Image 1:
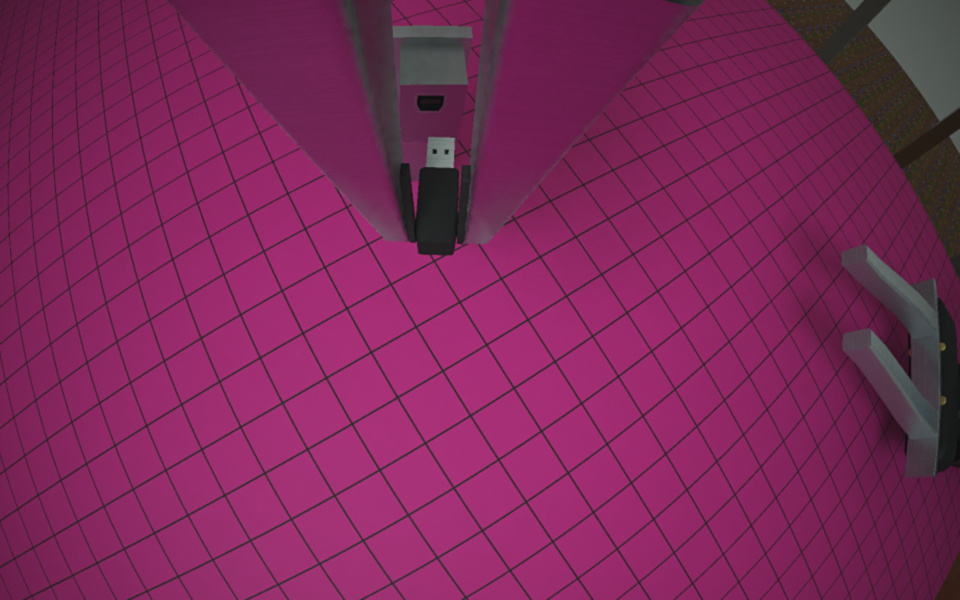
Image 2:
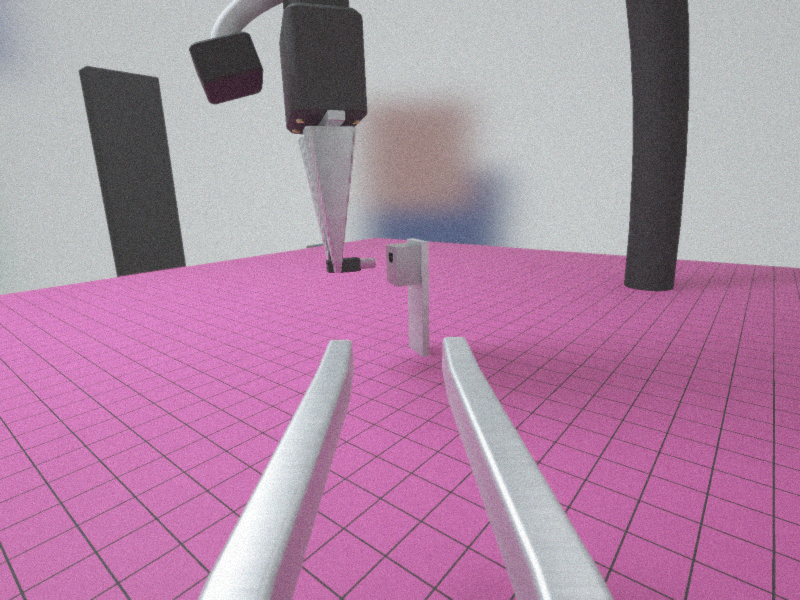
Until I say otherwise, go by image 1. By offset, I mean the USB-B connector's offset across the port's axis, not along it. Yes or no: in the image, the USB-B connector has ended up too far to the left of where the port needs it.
No
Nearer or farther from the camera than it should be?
farther
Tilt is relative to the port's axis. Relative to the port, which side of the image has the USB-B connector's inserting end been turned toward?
Right
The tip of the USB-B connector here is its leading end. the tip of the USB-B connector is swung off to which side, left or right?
right
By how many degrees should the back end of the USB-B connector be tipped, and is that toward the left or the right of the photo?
6.0°, toward the right.
